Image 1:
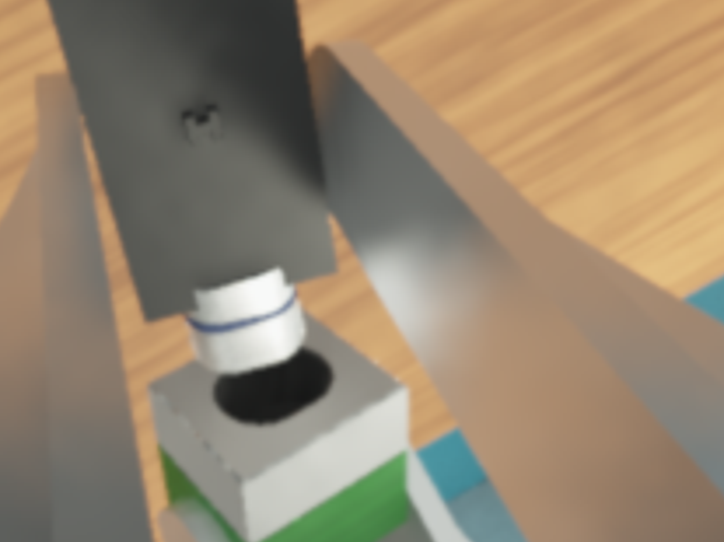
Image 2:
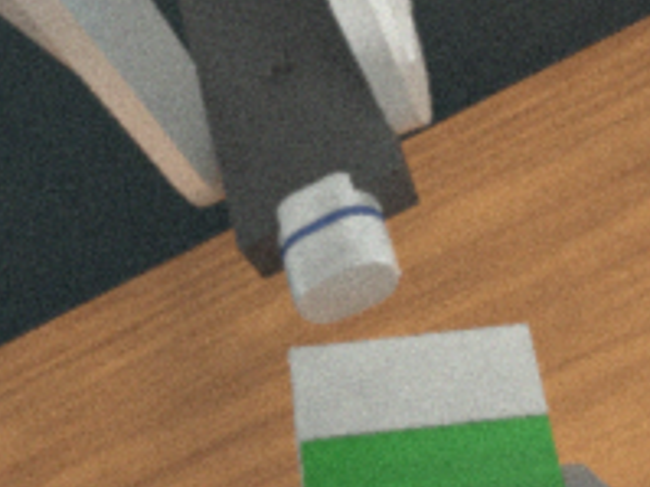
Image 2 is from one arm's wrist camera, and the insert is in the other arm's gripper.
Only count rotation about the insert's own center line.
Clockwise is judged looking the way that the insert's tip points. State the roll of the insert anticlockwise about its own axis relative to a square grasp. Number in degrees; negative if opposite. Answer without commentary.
0
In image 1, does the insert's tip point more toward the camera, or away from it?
away
